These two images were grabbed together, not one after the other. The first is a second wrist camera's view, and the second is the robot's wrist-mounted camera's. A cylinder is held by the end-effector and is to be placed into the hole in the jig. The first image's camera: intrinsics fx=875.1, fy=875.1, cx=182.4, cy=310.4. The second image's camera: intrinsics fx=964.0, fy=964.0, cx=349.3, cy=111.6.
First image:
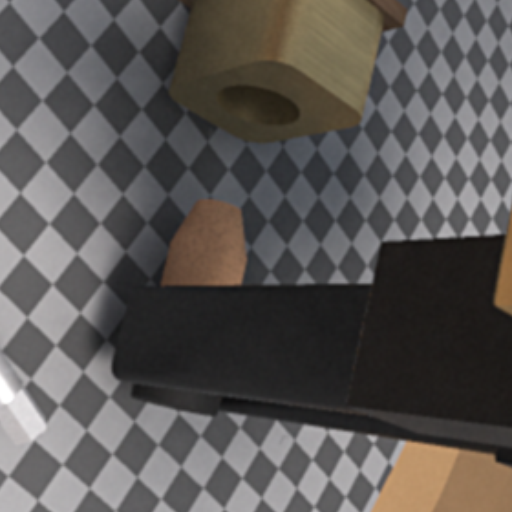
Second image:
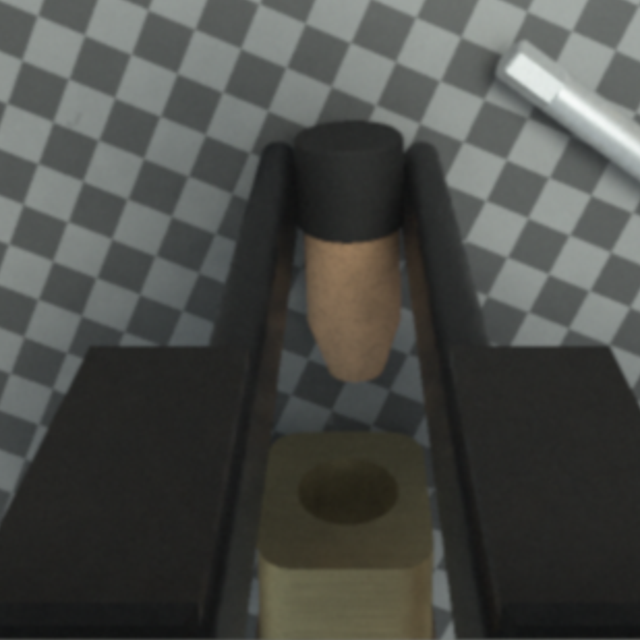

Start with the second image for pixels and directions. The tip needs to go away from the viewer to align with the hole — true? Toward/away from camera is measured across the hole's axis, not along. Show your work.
The second image: tip at (356, 366), hole at (348, 490)
The first image: tip at (218, 207), hole at (258, 106)
Let g be the gap along the axis, d the offset away from the second image's camera, and s the offset to the right in the second image
s ≈ 1.5 mm
In the second image it looks 21.2 mm out along the axis: 0.79 g + 0.61 d = 21.2
In the first image it looks -3.1 mm across the axis (right is positive): -0.63 d - 0.77 s = -3.1
Solving: g = 24.5 mm, d = 3.1 mm
So: No
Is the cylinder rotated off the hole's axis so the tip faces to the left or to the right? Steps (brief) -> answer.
Tip at (356, 366)
30 mm back along its center line: (350, 215)
If it were straight, that would be at (356, 215)
The difference has a component of 5.6 px to the left
At about 5.69 px/mm, that's 5.6 / 5.69 = 1.0 mm
Its back end leans asin(1.0 / 30) = 2° that way, so its tip points to the right
So: Right
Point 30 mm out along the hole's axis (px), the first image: (226, 232)
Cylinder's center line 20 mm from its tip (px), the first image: (198, 294)
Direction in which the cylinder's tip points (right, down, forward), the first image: [0.22, -0.96, 0.15]
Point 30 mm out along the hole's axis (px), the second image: (348, 348)
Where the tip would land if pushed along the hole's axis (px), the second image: (355, 479)
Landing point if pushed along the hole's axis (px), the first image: (244, 105)
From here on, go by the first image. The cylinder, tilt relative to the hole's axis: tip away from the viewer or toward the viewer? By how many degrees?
1 degree toward
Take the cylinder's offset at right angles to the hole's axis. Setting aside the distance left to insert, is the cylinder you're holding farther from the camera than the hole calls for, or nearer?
Farther
